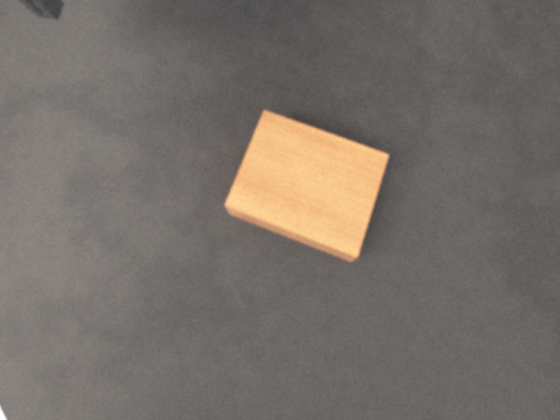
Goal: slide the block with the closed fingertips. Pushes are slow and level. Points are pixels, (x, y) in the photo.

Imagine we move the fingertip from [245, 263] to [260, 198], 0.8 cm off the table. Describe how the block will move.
It slides, and turns clockwise by about 20° (seen from above).

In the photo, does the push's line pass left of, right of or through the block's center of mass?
Left of it

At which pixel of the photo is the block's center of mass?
[307, 185]

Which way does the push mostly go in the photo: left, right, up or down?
up
